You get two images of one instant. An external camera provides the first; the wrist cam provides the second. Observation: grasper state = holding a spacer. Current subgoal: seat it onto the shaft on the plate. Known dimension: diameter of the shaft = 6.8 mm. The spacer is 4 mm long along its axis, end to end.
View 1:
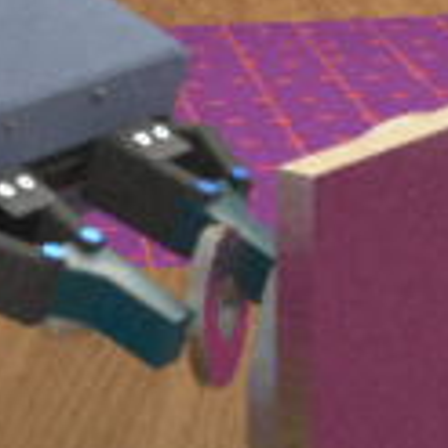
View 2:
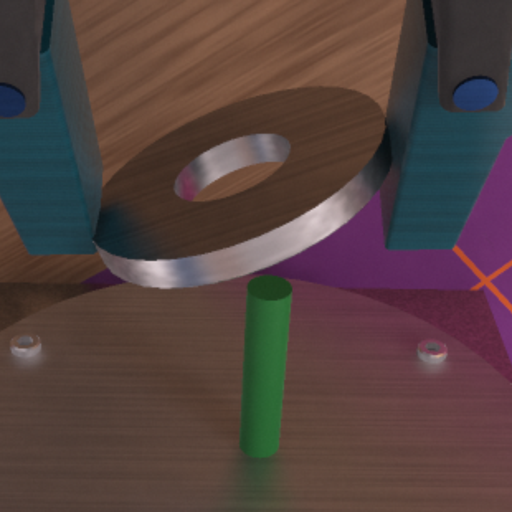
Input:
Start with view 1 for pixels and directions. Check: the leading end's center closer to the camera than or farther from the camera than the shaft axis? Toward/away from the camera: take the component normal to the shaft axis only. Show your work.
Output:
View 1: leading end at (227, 307), shaft at (292, 324)
View 2: leading end at (242, 194), shaft at (269, 287)
Let g be the gap along the axis, d the offset away from view 1's camera, and s the offset downward in view 1
s ≈ -0.1 mm
In view 1 it looks 16.6 mm out along the axis: 0.83 g - 0.56 d = 16.6
In view 2 it looks -4.5 mm across the axis (right is positive): 0.87 d - 0.49 s = -4.5
Solving: g = 16.5 mm, d = -5.2 mm
Answer: Closer

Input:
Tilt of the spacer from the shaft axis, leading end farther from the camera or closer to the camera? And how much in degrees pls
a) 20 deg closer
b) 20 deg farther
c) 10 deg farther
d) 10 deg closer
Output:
b

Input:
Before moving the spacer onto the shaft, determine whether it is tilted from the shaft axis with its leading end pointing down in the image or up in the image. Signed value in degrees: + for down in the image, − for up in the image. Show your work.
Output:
Leading end at (227, 307)
10 mm back along its center line: (189, 304)
If it were straight, that would be at (196, 299)
The difference has a component of 7.0 px down in the image
At about 3.89 px/mm, that's 7.0 / 3.89 = 1.8 mm
Its rear end leans asin(1.8 / 10) = 10° that way, so its leading end points up in the image
Answer: -10
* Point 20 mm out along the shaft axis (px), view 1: (228, 308)
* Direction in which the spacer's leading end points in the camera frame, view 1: [0.91, 0.05, -0.41]
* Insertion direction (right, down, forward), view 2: [-0.04, 0.76, 0.65]
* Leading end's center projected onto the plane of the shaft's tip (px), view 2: (238, 295)
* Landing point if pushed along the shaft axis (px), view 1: (280, 321)
